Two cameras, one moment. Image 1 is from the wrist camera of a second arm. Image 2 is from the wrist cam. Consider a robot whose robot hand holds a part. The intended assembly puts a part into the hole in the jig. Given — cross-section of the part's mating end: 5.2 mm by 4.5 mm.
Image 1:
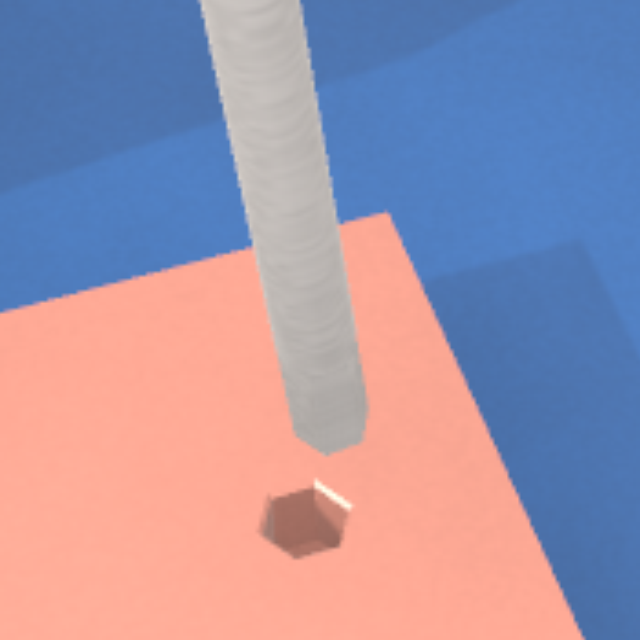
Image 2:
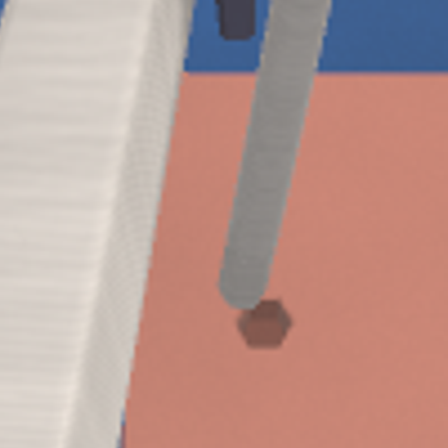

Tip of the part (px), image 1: (332, 424)
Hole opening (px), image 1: (305, 519)
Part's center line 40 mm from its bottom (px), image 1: (256, 30)
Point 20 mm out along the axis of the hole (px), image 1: (290, 320)
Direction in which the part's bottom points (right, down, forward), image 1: [0.01, 0.35, 0.94]
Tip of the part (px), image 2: (241, 289)
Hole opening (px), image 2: (263, 321)
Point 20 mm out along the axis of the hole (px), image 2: (264, 242)
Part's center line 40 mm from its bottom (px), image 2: (287, 66)
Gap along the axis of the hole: 0.0088 m
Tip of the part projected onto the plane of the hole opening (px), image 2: (241, 323)
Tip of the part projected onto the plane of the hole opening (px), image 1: (337, 508)
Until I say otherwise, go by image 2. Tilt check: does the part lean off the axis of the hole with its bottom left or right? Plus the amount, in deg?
Left, 6.1°
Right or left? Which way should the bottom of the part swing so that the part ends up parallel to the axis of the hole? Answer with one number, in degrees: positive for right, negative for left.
+6.1
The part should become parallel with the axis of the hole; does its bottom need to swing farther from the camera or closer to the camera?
Farther
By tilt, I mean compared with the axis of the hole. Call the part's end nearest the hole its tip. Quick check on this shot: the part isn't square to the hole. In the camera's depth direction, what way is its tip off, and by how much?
Toward the camera, 6.1°
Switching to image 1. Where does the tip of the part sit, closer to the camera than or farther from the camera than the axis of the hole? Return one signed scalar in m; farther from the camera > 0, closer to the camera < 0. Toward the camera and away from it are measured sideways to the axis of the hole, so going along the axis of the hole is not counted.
+0.0008
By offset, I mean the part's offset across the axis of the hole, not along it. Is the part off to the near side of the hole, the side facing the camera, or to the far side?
far
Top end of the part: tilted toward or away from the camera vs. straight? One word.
toward
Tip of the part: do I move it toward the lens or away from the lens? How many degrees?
Toward the lens, 7.6°
